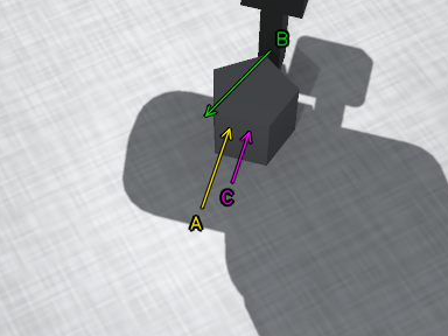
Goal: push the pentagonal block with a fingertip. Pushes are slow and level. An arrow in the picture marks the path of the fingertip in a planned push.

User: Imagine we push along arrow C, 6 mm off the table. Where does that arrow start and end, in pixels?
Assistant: From (232, 182) to (249, 132)

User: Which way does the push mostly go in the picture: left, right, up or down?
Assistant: up

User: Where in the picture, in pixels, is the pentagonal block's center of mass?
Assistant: (251, 111)

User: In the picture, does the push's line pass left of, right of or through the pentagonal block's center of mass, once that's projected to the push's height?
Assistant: Through it

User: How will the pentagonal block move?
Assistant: It slides along with almost no turn.
